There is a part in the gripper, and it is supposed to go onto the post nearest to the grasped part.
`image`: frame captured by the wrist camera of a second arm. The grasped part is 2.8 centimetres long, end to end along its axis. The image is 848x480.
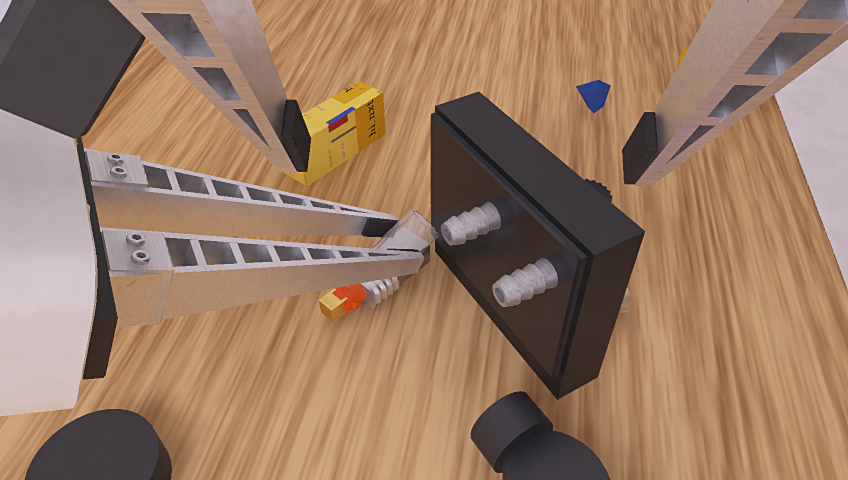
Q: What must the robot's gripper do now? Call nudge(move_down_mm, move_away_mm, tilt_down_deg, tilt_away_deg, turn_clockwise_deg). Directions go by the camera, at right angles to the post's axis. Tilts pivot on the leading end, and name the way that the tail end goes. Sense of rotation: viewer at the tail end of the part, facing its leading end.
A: nudge(8.0, -7.3, -22, -13, 0)
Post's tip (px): (447,234)
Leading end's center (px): (425,222)
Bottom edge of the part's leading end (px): (438,235)
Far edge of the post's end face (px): (443,236)
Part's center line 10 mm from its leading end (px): (408,239)
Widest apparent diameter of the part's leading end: 38 px
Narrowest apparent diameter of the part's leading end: 5 px
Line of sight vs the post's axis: 67.6 degrees
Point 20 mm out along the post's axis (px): (403,252)
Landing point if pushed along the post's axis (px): (433,219)
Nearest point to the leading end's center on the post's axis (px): (438,238)
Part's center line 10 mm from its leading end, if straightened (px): (404,230)
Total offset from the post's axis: 10.8 mm
